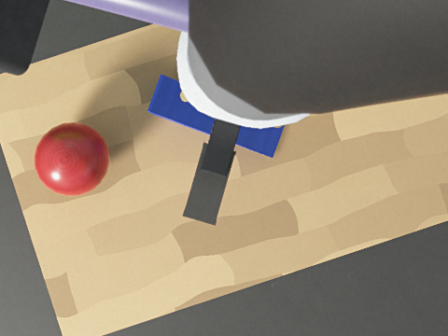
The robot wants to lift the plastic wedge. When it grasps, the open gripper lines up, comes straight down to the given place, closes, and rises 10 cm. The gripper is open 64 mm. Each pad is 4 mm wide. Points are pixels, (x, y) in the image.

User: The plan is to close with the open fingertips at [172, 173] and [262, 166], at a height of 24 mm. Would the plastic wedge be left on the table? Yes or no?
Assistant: Yes
